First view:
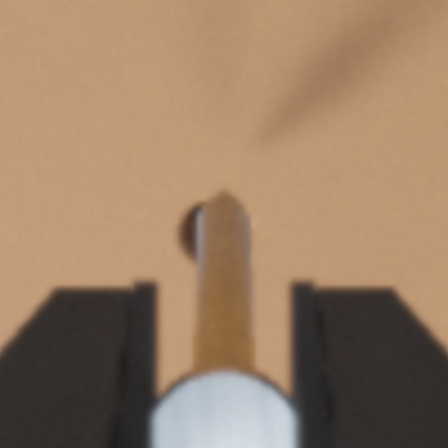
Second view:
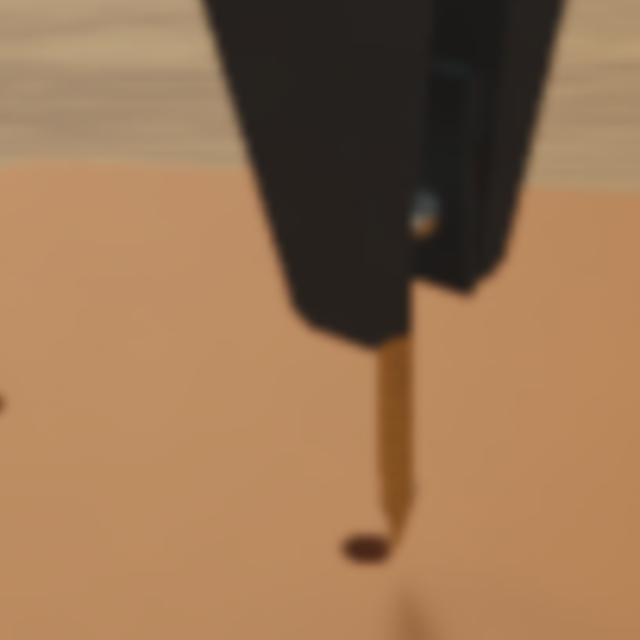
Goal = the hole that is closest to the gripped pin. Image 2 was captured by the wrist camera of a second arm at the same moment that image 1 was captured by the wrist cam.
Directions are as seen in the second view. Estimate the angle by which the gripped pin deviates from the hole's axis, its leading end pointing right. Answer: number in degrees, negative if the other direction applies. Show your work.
Leading end at (397, 544)
10 mm back along its center line: (396, 435)
If it were straight, that would be at (396, 435)
The difference has a component of 0.0 px right
At about 13.31 px/mm, that's 0.0 / 13.31 = 0.0 mm
Its back end leans asin(0.0 / 10) = 0° that way
=> 0
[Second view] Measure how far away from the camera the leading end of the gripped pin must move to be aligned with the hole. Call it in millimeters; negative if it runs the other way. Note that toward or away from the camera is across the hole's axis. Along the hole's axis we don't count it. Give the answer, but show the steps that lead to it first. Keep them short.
The second view: leading end at (397, 544), hole at (367, 548)
The first view: leading end at (223, 191), hole at (216, 233)
Let g be the gap along the axis, d the offset away from the second view's camera, and s the offset to the right in the second view
s ≈ 2.3 mm
In the second view it looks 0.3 mm out along the axis: 0.82 g + 0.57 d = 0.3
In the first view it looks 0.4 mm across the axis (right is positive): -0.77 d - 0.64 s = 0.4
Solving: g = 2.1 mm, d = -2.4 mm
=> 2.4
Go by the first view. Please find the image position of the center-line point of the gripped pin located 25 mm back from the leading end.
(223, 399)
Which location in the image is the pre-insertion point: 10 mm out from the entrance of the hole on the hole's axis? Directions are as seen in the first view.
(216, 306)
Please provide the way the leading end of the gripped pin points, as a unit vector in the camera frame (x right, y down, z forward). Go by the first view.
[0.00, -0.28, 0.96]
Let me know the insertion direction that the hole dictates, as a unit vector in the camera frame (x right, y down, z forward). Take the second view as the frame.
[0.06, 0.80, 0.60]
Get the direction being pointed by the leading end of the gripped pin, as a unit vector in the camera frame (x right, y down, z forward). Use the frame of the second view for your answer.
[0.06, 0.80, 0.60]
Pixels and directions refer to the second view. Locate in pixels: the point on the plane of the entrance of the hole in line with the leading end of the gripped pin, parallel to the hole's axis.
(397, 565)
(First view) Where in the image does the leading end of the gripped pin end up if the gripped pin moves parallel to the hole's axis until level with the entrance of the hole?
(223, 178)
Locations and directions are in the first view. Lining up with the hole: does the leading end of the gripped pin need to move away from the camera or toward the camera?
away
